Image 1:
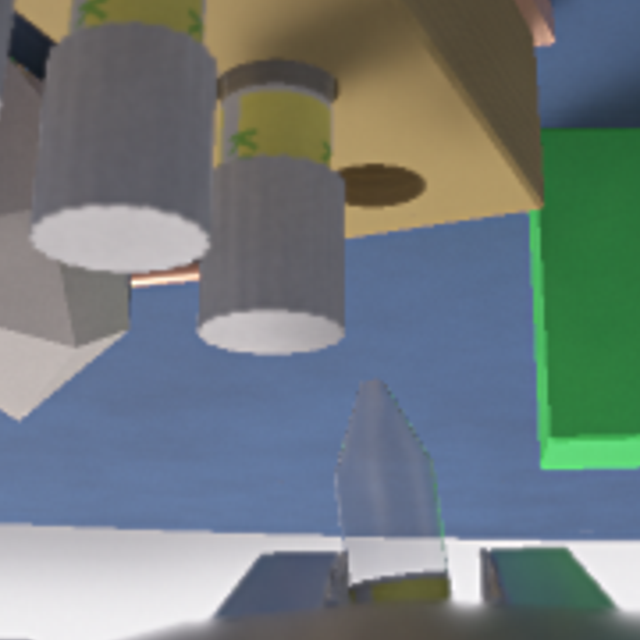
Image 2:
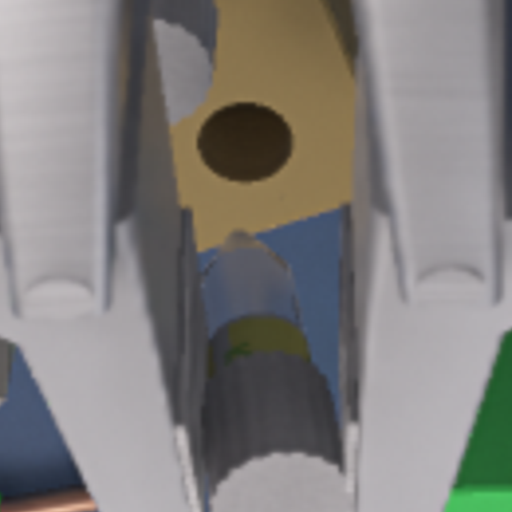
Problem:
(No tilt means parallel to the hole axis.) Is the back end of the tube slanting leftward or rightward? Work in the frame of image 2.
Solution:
It slants rightward.
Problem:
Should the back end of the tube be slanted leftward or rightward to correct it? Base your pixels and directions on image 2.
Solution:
It should be slanted leftward.
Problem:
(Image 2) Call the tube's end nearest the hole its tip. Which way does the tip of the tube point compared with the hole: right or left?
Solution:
Left
